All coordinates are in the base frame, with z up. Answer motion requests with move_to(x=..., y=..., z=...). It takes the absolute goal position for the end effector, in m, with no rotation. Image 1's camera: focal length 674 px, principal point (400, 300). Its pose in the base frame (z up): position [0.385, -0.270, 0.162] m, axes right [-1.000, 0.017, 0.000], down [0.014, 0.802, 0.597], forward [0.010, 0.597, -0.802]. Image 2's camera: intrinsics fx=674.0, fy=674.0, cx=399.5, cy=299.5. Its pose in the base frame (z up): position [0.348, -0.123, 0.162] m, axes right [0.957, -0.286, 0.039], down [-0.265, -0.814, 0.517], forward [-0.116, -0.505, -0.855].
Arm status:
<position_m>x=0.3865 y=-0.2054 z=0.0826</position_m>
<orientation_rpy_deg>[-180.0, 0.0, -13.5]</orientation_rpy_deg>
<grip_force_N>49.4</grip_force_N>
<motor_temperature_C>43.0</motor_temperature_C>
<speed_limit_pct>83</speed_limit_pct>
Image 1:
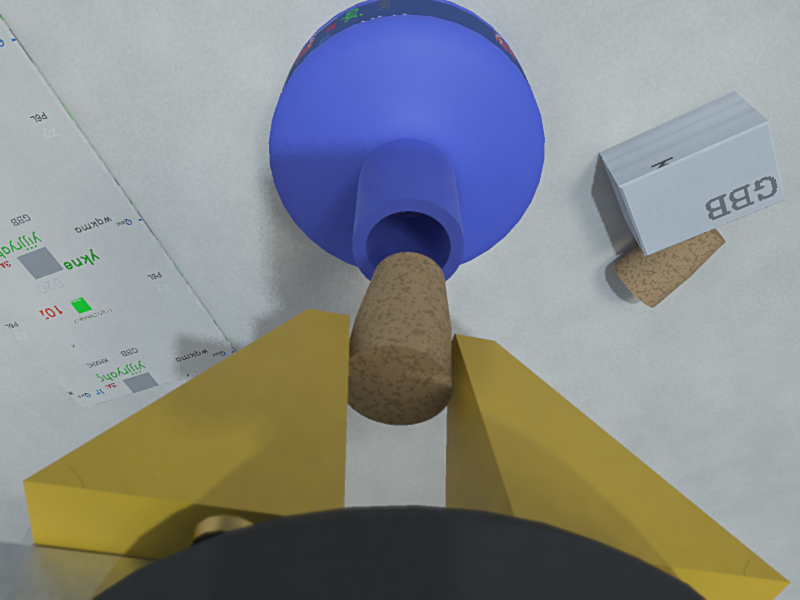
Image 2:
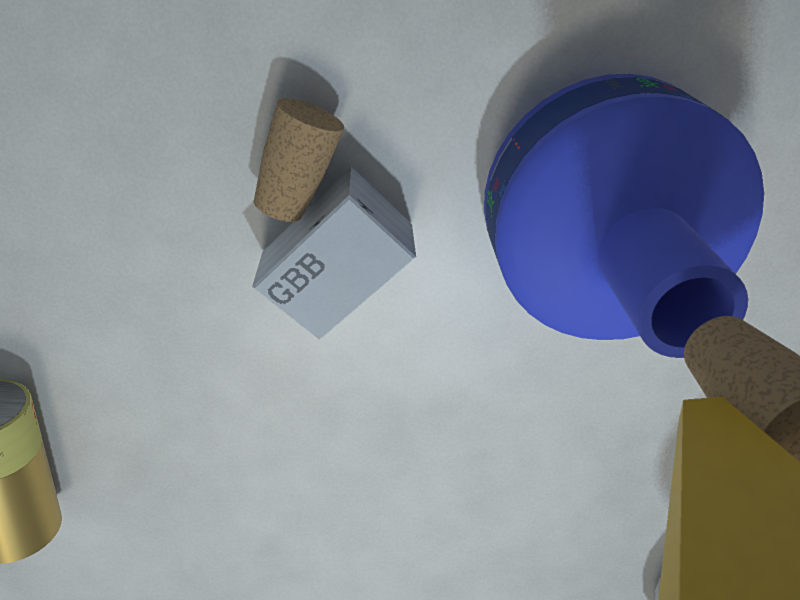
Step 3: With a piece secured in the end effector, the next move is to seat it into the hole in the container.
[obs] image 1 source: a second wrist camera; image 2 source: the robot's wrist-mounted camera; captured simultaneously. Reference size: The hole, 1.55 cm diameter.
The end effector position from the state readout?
x=0.3865 y=-0.2054 z=0.0826
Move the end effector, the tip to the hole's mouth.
move_to(x=0.3865, y=-0.2054, z=0.0719)
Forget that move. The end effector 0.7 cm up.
move_to(x=0.3865, y=-0.2054, z=0.0896)
